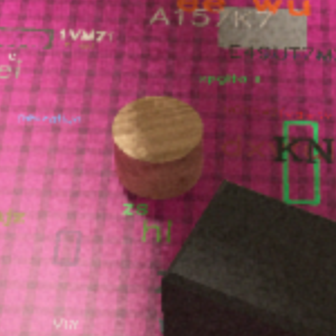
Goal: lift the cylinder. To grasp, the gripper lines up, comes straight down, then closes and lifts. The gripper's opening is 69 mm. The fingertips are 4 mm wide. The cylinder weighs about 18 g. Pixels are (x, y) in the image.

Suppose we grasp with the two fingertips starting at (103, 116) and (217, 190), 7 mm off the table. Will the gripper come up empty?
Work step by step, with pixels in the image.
Way in: clear.
The fingers overlap it by 18 mm from their tips.
Width at the pads: 39 mm
Once gripped, the pads press on it head-on.
Weight: about 18 g
Center of mass: (158, 147), 2 mm horizontally from the middle of where it's gripped
The pads can hold that.
Answer: No.
